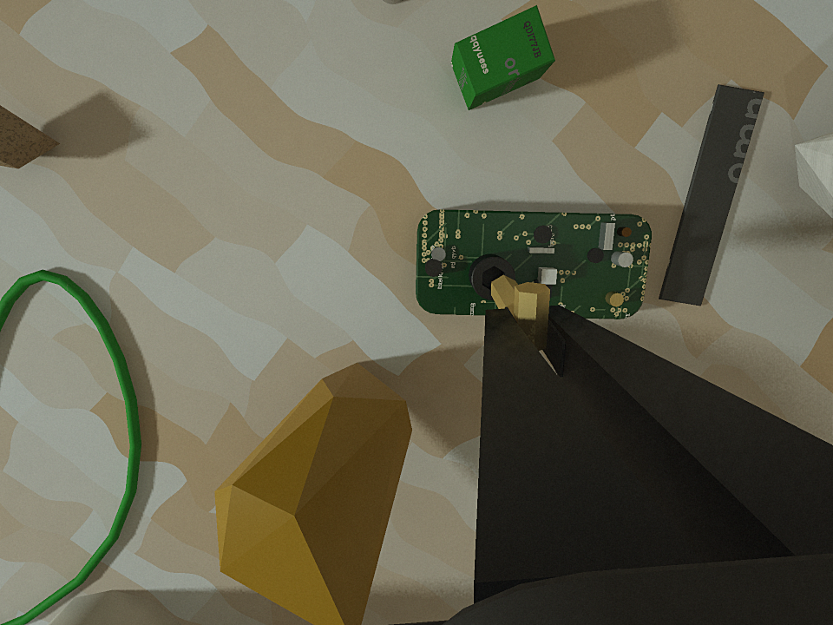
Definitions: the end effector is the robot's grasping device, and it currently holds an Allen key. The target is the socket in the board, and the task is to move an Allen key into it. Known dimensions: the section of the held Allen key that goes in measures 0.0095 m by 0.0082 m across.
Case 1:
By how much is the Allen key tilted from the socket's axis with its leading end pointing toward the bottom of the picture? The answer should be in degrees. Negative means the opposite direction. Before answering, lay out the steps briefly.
Leading end at [502, 287]
30 mm back along its center line: [525, 322]
If it were straight, that would be at [520, 304]
The difference has a component of 18.4 px toward the bottom of the picture
At about 3.45 px/mm, that's 18.4 / 3.45 = 5.3 mm
Its back end leans asin(5.3 / 30) = 10° that way, so its leading end points toward the top of the picture
So: -10
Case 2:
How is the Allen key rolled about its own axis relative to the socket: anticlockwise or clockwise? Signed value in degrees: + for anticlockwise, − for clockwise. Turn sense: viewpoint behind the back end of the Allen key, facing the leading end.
4
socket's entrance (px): [493, 278]
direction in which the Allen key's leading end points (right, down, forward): [-0.05, -0.38, 0.92]
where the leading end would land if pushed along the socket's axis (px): [493, 278]
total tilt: 11 degrees
